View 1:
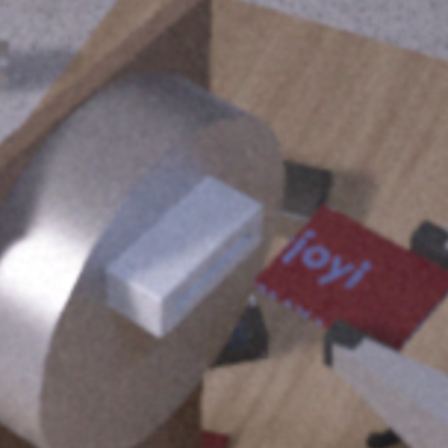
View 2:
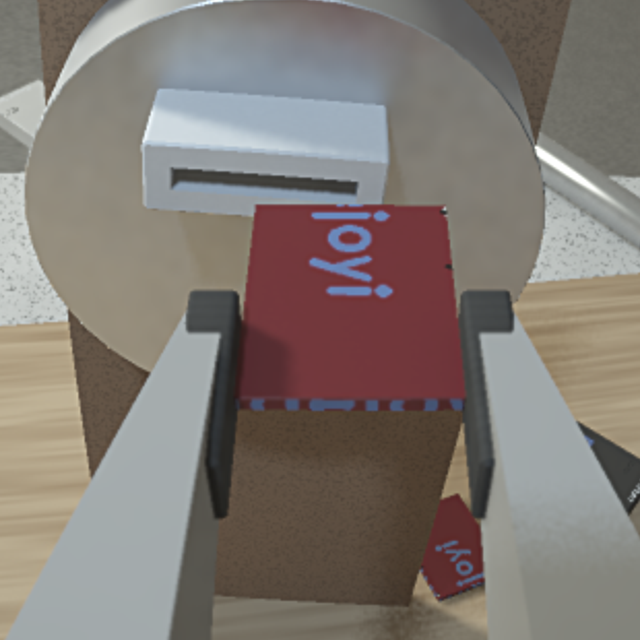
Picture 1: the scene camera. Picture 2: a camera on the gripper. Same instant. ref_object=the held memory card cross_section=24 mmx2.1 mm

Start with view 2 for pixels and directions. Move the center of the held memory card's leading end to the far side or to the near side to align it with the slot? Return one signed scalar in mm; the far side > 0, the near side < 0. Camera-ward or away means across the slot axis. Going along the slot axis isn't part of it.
4.6
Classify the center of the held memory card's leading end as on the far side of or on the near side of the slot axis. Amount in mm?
Near side, 4.6 mm
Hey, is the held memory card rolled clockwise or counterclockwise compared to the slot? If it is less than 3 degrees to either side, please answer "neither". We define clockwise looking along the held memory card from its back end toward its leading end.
Counterclockwise
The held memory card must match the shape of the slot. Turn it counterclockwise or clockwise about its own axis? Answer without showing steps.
Clockwise
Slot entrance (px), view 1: [212, 271]
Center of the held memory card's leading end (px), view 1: [288, 244]
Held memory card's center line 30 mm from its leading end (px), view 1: [415, 316]
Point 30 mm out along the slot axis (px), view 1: [335, 342]
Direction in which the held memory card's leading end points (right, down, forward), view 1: [-0.76, -0.49, 0.43]
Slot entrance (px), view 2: [263, 185]
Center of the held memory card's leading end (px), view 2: [350, 210]
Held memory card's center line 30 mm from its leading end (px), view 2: [349, 390]
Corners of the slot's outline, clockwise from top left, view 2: [170, 167], [358, 181], [355, 204], [170, 190]
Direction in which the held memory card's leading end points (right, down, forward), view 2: [0.00, -0.66, 0.75]
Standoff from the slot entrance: 10.2 mm
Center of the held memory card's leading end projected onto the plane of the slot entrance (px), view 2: [350, 163]
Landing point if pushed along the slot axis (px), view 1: [247, 221]
